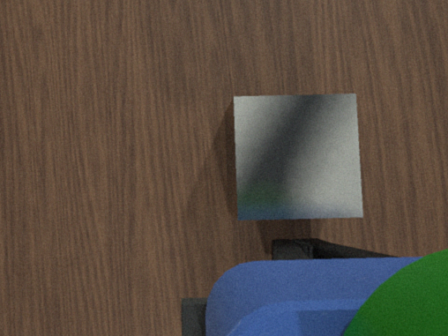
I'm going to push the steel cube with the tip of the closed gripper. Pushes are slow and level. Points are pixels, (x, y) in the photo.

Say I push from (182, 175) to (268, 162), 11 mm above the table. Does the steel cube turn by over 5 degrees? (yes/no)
no
